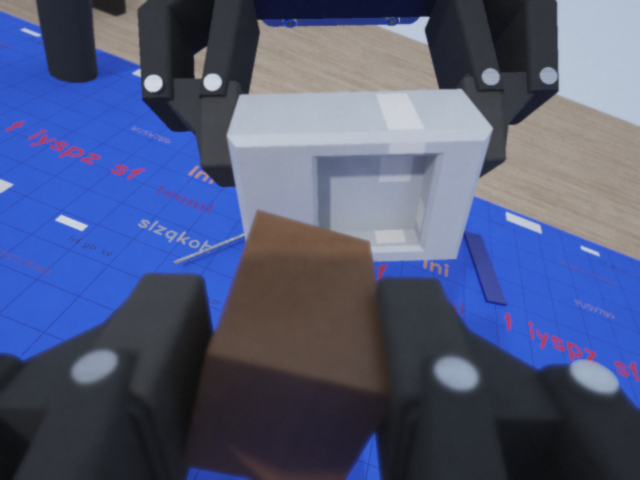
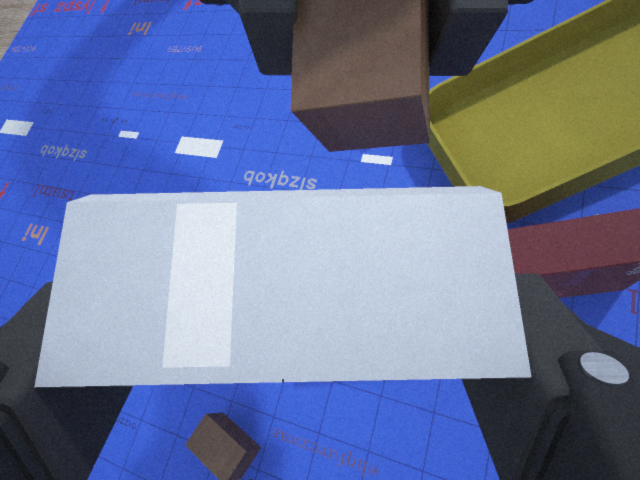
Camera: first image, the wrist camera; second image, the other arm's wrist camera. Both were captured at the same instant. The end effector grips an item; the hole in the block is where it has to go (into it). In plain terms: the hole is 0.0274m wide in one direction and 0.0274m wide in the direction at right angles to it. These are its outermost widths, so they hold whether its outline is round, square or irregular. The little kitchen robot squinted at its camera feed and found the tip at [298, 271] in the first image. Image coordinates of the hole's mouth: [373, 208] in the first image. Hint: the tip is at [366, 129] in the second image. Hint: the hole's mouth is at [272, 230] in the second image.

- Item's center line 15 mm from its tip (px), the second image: [367, 57]
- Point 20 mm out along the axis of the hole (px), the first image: [385, 264]
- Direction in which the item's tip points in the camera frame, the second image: [-0.02, 0.99, -0.11]

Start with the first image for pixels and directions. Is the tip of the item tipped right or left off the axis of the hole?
Right
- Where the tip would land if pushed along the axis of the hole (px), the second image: [372, 229]

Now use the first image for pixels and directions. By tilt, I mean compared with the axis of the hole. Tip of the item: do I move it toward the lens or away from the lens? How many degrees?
Toward the lens, 11°

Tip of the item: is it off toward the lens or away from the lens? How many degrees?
Away from the lens, 11°
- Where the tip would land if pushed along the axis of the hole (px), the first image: [299, 211]
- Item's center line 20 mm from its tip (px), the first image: [291, 339]
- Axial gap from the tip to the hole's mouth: 2.09 cm

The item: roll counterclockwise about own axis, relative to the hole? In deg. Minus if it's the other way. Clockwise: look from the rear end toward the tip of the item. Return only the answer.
-18

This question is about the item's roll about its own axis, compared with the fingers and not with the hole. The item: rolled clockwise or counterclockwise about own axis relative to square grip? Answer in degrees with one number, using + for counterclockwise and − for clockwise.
-17
